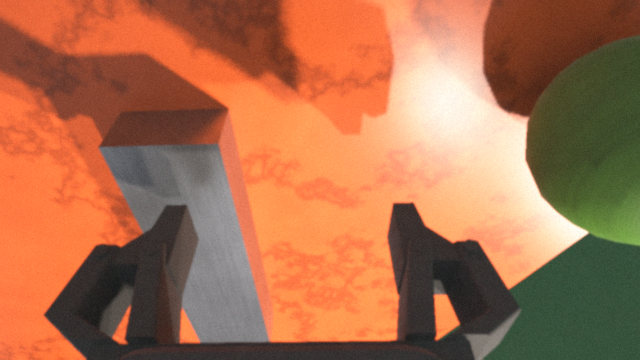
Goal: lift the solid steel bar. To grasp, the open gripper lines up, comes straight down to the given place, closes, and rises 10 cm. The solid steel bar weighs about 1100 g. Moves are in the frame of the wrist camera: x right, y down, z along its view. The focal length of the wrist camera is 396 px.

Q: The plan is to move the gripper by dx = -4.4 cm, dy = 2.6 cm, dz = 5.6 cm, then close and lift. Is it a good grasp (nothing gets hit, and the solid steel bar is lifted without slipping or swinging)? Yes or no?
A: Yes

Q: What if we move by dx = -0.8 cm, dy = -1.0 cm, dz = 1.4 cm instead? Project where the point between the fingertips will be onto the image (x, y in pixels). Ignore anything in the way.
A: [273, 194]

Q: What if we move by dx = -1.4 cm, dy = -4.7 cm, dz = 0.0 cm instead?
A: [253, 93]

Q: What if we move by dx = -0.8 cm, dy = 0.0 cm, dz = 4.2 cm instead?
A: [280, 212]

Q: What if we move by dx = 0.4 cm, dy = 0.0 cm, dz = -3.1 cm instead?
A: [296, 234]
